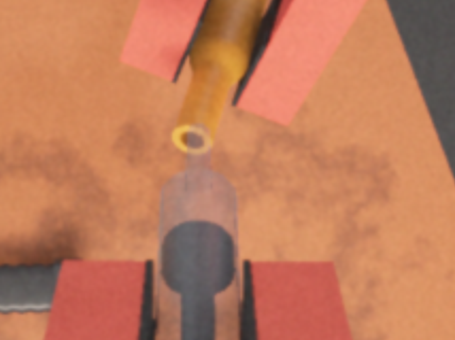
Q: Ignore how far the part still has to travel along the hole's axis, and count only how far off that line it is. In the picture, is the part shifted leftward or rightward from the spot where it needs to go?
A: It's shifted rightward.
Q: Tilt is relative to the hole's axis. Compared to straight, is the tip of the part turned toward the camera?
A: No
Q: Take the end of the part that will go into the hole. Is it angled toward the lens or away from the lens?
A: Away from the lens
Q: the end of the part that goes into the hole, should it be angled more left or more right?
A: right
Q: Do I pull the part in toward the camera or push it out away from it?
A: Push it out away from the camera, 15.5 mm.
